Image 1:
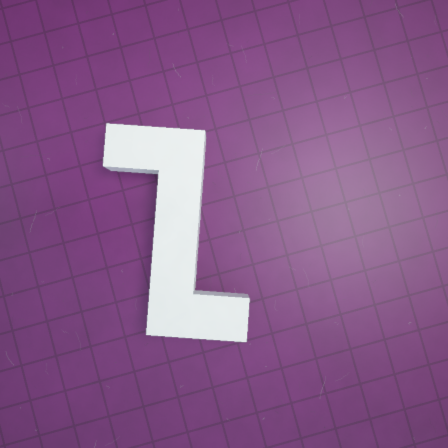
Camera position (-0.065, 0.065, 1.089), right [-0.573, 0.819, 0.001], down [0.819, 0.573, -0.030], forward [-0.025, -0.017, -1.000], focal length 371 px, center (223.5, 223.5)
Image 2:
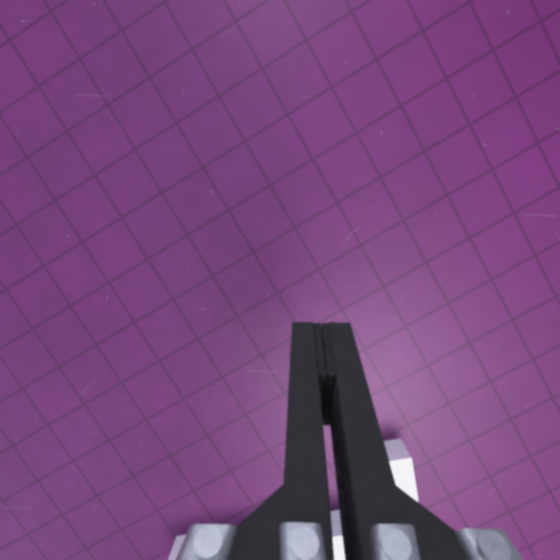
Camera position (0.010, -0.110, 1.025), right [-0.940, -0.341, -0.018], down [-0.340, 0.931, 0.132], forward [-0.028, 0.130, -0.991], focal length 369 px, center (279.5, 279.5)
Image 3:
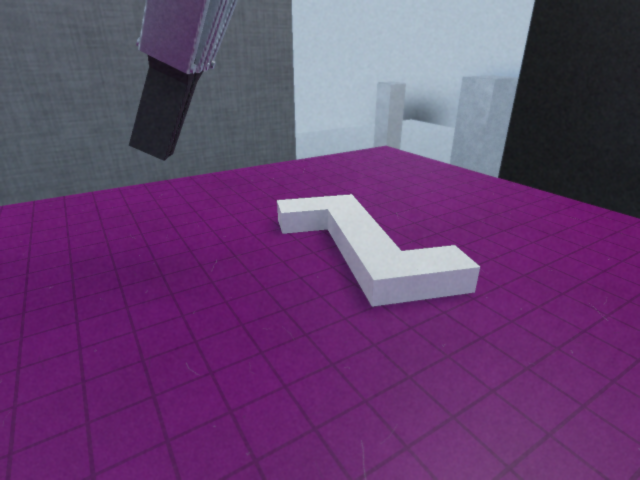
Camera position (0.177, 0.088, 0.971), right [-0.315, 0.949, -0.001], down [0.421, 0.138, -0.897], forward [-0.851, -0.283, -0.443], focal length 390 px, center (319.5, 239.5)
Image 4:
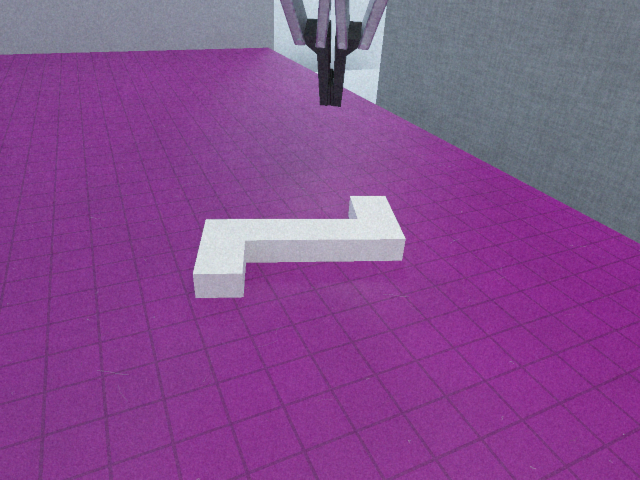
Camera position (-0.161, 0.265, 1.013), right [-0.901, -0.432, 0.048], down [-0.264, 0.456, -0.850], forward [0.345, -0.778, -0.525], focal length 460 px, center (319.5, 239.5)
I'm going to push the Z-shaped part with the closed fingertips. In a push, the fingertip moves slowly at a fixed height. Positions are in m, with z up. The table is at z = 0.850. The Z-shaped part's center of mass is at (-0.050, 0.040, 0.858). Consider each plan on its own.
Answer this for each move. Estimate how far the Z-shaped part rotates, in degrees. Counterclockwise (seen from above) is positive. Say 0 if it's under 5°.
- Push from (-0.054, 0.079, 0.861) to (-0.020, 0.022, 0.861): -37
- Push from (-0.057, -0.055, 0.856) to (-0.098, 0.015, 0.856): -36
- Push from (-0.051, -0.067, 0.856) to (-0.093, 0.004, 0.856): -29
